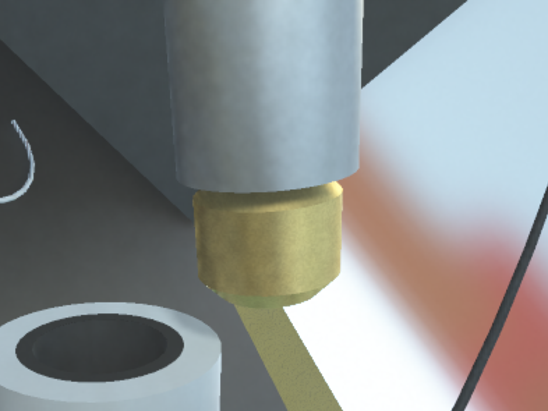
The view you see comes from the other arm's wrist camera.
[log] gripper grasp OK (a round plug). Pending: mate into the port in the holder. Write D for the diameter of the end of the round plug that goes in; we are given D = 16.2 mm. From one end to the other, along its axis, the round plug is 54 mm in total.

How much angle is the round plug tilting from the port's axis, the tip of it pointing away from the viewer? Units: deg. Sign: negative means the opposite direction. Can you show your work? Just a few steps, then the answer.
Tip at (268, 289)
20 mm back along its center line: (264, 113)
If it were straight, that would be at (278, 112)
The difference has a component of 0.7 px toward the viewer
At about 1.47 px/mm, that's 0.7 / 1.47 = 0.5 mm
Its back end leans asin(0.5 / 20) = 1° that way, so its tip points away from the viewer
Answer: +1
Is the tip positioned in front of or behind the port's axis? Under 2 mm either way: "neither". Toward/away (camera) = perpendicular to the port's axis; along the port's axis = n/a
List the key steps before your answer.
Tip at (268, 289), port at (100, 344)
Gap along the axis ≈ 7.4 mm
Pushed straight in, it lands at (265, 347)
Its miss has a component of 1.8 px toward the viewer
Scale that way ≈ 3.33 px/mm
Offset = 1.8 / 3.33 = 0.5 mm
Answer: neither
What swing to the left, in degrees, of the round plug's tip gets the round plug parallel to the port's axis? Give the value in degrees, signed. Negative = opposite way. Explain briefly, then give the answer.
Tip at (268, 289)
20 mm back along its center line: (264, 113)
If it were straight, that would be at (278, 112)
The difference has a component of 15.1 px to the left
At about 9.52 px/mm, that's 15.1 / 9.52 = 1.6 mm
Its back end leans asin(1.6 / 20) = 5° that way, so its tip points to the right
Answer: +5
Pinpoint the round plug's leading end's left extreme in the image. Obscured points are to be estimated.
(220, 293)
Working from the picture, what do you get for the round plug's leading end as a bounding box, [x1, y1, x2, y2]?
[220, 273, 318, 308]
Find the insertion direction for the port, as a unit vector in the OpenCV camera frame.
[0.02, 0.92, 0.39]
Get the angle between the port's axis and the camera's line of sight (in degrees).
66
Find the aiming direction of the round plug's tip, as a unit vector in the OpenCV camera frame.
[0.10, 0.91, 0.41]
